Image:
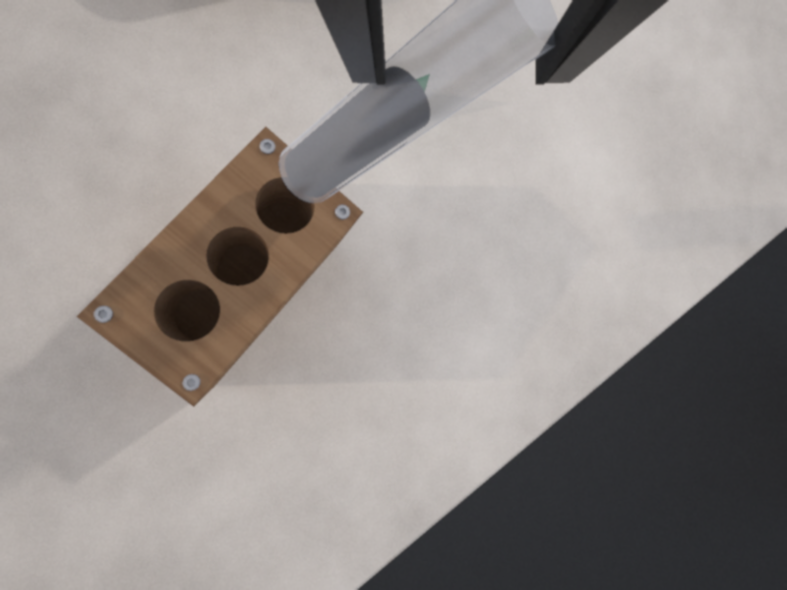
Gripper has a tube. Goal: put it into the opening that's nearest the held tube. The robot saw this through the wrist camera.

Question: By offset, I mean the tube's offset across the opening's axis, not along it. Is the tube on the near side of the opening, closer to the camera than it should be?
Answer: No
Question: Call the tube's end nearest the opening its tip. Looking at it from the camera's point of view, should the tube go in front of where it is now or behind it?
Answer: front
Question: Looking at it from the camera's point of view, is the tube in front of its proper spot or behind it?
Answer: behind
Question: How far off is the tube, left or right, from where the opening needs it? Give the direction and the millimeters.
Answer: 4 mm right
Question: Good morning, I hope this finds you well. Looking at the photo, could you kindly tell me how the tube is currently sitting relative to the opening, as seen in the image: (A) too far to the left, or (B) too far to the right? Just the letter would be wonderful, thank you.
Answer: B
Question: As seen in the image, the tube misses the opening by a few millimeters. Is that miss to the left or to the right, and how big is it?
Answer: To the right, 4 mm
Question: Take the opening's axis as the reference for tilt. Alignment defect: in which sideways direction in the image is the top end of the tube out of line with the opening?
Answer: Right
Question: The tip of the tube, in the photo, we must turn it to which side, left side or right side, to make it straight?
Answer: right
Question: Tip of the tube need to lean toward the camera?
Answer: No
